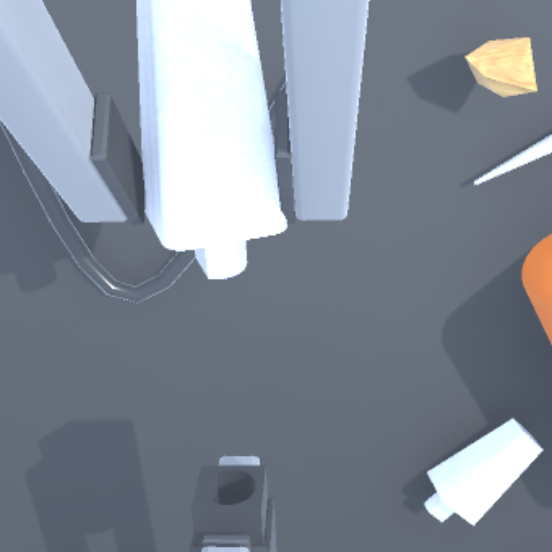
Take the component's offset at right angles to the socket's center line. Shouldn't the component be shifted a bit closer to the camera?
No
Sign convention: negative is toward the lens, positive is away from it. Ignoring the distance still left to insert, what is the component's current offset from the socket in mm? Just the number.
-3.8
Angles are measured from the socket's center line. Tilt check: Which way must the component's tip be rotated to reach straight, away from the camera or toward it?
The tip must be rotated 5.2° toward the camera.
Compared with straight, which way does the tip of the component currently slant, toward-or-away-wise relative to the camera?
Away from the camera
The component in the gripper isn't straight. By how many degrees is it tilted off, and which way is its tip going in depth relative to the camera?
5.2°, tip away from the camera
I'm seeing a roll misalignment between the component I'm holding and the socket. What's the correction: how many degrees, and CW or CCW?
22.7° CW
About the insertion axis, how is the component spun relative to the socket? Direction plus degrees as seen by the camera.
CCW 22.7°
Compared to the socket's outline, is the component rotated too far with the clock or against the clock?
against
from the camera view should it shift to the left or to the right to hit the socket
to the left
